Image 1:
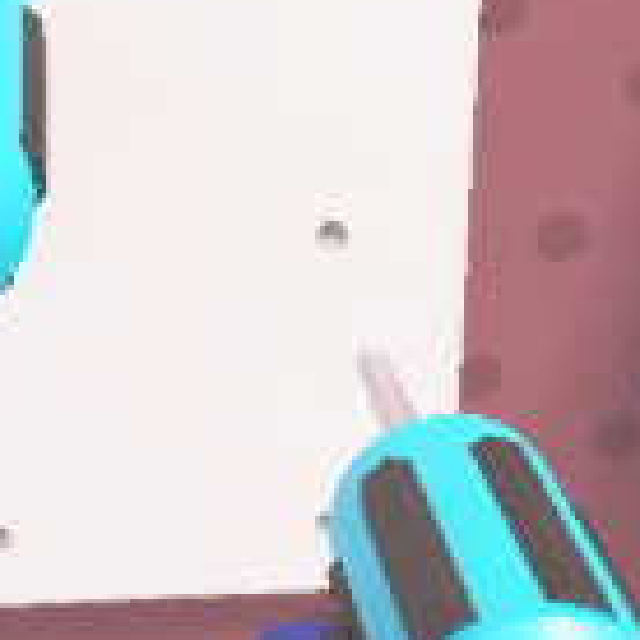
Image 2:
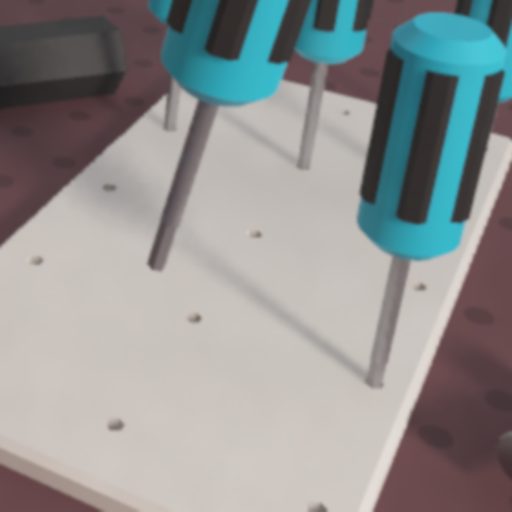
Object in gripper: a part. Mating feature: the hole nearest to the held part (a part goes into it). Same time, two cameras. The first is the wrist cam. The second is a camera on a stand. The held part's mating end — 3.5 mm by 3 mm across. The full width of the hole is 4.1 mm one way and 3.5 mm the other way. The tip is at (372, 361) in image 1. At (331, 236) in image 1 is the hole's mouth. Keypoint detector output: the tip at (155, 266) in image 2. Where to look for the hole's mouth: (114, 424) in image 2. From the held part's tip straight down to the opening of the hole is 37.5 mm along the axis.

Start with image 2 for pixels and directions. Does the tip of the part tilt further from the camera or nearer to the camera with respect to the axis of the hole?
Further
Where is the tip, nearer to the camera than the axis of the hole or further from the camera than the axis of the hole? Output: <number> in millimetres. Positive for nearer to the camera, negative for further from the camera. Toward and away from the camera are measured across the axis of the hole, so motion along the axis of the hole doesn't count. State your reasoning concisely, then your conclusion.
Image 2: tip at (155, 266), hole at (114, 424)
Image 1: tip at (372, 361), hole at (331, 236)
Let g be the gap along the axis, d the offset away from image 2's camera, and s the offset to the right in image 2
s ≈ 4.3 mm
In image 2 it looks 27.2 mm out along the axis: 0.75 g + 0.66 d - 0.01 s = 27.2
In image 1 it looks 0.9 mm across the axis (right is positive): -0.99 d - 0.13 s = 0.9
Solving: g = 37.6 mm, d = -1.5 mm
=> 1.5
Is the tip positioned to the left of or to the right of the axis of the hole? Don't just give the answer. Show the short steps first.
Tip at (155, 266), hole at (114, 424)
Gap along the axis ≈ 37.5 mm
Pushed straight in, it lands at (136, 433)
Its miss has a component of 22.8 px to the right
Scale that way ≈ 5.36 px/mm
Offset = 22.8 / 5.36 = 4.3 mm
=> Right
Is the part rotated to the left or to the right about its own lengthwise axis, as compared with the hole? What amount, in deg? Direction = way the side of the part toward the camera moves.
Unclear from this view: probably between 17° left and 17° right. I'd look again from closer, or from another side.
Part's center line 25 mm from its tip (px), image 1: (412, 453)
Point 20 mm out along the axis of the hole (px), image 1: (352, 318)
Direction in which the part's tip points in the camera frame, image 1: [-0.19, -0.43, 0.88]
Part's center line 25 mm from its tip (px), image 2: (193, 149)
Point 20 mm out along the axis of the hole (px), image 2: (123, 338)
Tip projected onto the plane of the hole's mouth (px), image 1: (331, 199)
